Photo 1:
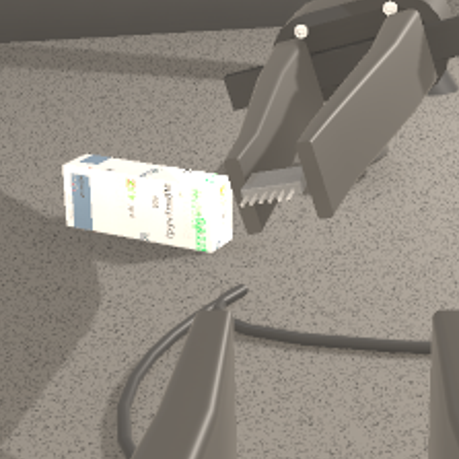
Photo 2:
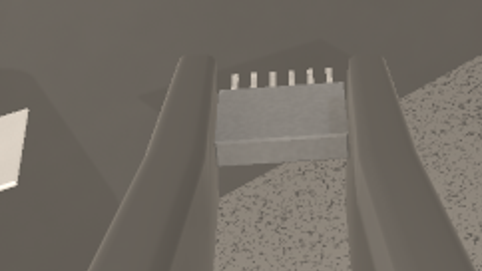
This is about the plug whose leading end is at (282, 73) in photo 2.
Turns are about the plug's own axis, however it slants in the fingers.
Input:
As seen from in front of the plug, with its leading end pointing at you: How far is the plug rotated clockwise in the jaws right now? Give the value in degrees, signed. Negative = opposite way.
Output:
4
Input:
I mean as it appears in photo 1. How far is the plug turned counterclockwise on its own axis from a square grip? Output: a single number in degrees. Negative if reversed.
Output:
-4
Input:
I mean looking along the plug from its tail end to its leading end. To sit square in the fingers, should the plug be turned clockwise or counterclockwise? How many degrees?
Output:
clockwise, 4°
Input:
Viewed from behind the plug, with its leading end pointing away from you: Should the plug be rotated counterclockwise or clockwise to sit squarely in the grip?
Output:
clockwise
